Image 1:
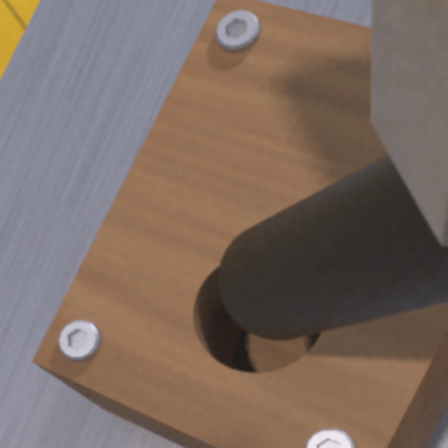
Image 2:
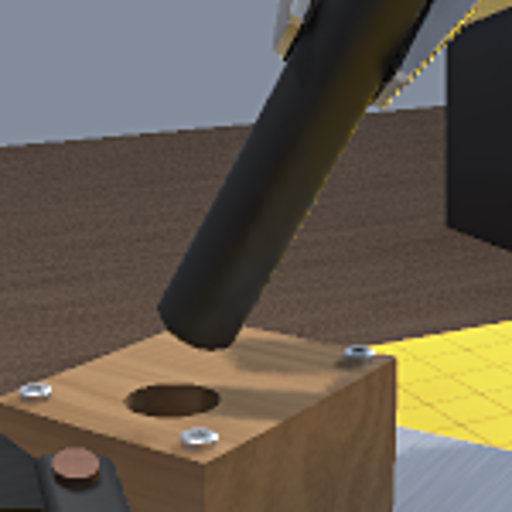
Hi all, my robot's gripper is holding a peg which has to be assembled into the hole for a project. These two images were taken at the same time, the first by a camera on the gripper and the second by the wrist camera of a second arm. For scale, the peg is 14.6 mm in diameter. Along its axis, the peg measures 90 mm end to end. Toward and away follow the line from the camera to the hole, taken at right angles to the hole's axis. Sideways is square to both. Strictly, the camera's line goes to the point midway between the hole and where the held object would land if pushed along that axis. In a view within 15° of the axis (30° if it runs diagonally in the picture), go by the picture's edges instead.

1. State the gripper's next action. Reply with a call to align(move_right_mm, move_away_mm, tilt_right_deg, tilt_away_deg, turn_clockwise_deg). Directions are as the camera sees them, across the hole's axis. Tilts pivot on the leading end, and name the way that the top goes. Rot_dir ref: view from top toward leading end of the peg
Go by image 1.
align(-3.4, 2.1, -21, 22, 0)
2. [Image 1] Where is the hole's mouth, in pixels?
(258, 311)
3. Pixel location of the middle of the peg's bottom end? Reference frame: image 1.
(273, 282)
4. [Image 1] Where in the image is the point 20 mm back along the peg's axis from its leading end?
(345, 255)
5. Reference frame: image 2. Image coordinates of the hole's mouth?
(172, 400)
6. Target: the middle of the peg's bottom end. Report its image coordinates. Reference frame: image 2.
(192, 328)
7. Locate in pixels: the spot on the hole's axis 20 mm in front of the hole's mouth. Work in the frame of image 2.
(169, 290)
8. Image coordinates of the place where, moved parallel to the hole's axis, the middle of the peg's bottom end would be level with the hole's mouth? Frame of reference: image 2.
(194, 401)
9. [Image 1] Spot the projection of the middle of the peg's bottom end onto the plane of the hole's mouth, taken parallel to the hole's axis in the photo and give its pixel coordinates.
(290, 311)
